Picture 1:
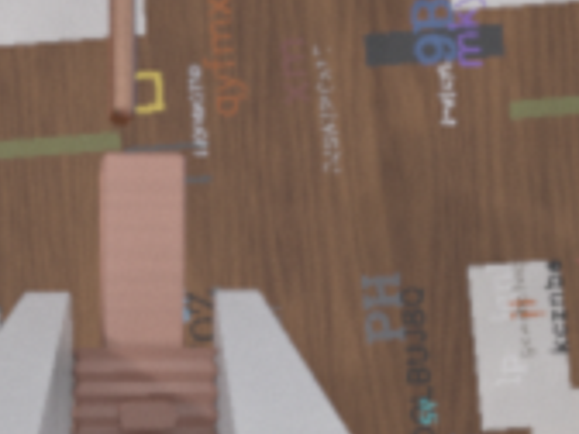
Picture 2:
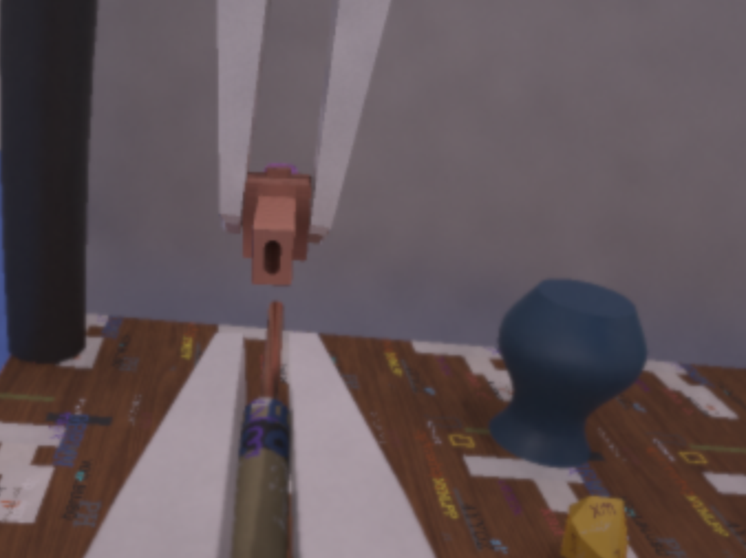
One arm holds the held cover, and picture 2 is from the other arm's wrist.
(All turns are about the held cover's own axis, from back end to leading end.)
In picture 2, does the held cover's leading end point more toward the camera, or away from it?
Toward

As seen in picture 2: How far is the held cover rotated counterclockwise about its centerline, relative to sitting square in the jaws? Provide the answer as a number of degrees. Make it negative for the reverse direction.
4.8
